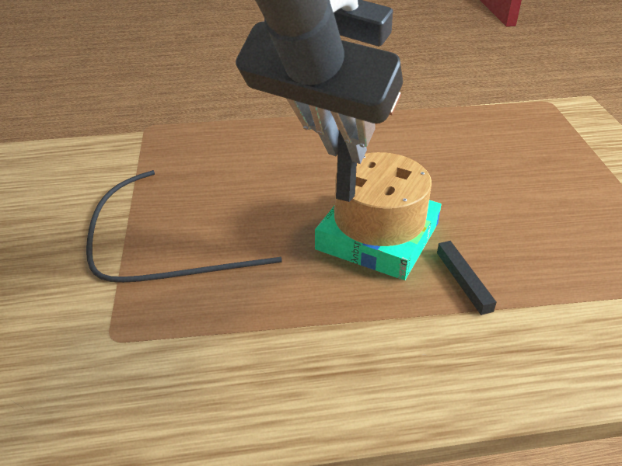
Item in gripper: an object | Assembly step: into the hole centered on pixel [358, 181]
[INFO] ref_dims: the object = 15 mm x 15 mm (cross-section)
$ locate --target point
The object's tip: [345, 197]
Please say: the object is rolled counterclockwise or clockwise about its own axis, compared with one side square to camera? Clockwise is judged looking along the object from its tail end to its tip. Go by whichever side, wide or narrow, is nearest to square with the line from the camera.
clockwise
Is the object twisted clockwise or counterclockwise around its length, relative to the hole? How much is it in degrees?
Hard to tell from this view: probably between 14 deg clockwise and 15 deg counterclockwise. I'd look again from closer, or from another side.
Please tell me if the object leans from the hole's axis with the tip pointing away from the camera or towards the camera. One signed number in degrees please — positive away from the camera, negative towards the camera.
-12
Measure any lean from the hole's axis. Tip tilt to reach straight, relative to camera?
12° away from the camera.
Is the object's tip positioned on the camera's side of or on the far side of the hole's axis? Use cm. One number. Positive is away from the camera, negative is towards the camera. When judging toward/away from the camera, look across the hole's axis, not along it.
-3.35
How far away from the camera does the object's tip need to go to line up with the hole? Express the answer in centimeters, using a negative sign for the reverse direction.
3.35
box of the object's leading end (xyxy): [335, 193, 355, 201]
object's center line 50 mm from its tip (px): [347, 152]
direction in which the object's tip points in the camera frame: [-0.01, 0.87, 0.49]
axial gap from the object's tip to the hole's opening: 0.30 cm
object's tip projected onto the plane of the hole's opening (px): [345, 199]
